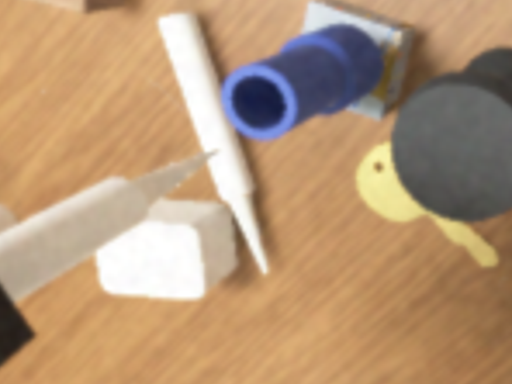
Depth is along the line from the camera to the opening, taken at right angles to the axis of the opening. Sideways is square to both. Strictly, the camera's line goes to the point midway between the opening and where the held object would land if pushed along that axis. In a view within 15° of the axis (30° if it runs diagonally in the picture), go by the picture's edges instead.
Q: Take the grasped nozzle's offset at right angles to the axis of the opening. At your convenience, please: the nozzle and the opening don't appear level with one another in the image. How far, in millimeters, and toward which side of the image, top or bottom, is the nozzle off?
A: Toward the bottom, 5.6 mm

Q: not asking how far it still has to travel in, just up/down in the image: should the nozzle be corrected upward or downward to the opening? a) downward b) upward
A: b

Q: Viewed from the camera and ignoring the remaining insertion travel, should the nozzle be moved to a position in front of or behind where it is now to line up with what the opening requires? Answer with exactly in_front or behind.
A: in_front

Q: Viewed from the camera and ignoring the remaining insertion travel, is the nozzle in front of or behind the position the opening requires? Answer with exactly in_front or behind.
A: behind

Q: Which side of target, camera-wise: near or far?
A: Far.

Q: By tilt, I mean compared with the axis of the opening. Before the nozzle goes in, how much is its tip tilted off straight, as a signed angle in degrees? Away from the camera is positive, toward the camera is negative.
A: -5°
